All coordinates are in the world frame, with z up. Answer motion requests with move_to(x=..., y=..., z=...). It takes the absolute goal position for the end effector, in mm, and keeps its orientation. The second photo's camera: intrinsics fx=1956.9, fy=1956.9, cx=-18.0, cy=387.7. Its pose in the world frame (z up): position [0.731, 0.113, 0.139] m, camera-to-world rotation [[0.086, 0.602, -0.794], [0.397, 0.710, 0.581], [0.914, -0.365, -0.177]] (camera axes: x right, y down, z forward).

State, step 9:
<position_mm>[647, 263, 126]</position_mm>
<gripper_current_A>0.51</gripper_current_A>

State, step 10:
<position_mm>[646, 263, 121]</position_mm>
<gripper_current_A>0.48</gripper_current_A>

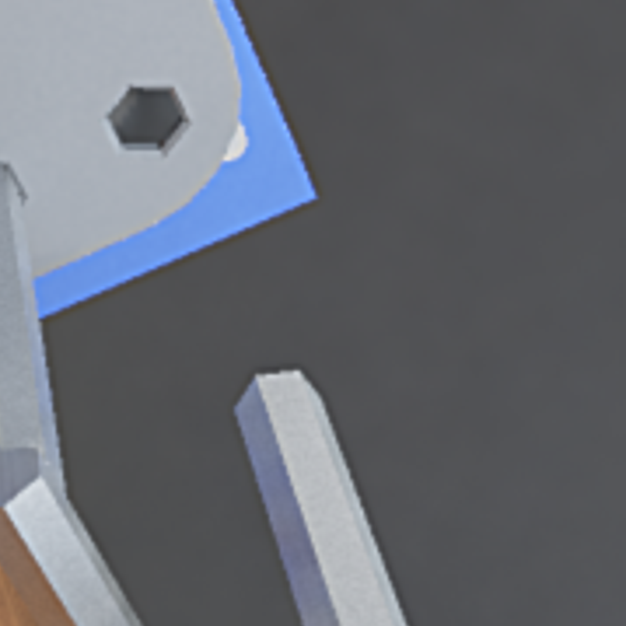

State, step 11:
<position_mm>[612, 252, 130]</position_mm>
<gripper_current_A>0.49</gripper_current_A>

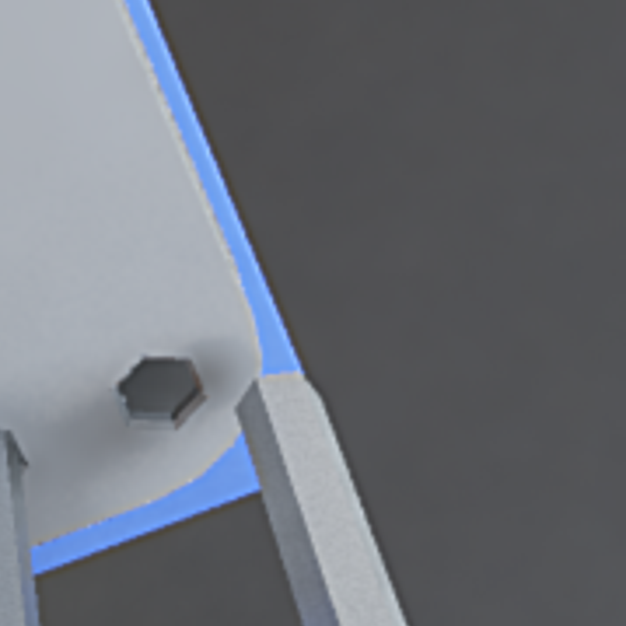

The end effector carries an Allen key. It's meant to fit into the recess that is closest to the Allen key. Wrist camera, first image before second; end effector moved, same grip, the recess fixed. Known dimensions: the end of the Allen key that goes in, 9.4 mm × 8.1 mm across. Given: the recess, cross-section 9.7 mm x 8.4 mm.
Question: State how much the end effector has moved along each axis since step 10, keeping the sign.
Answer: [-34, -11, 9]
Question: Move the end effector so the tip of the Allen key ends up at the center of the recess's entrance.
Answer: move_to(x=602, y=253, z=118)
